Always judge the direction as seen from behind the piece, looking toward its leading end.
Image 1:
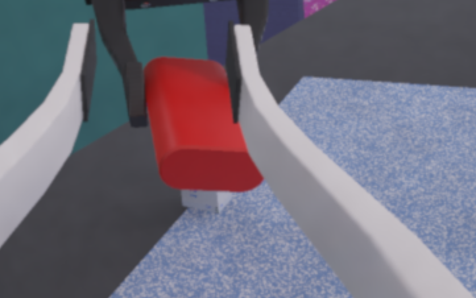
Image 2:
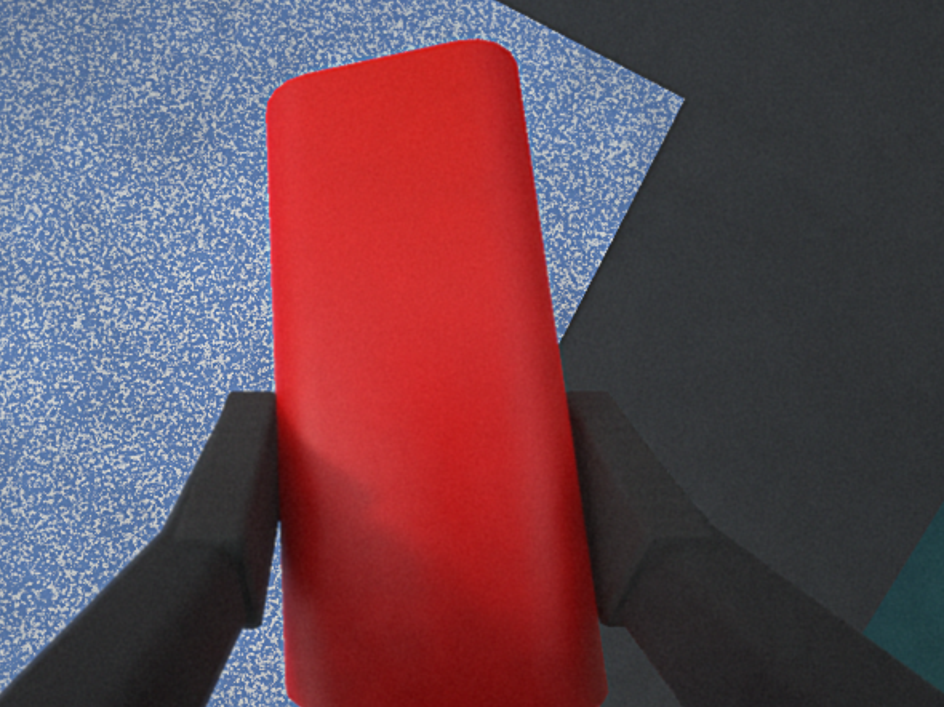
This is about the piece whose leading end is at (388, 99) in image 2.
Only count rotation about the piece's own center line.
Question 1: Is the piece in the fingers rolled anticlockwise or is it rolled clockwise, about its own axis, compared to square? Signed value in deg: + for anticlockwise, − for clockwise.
12
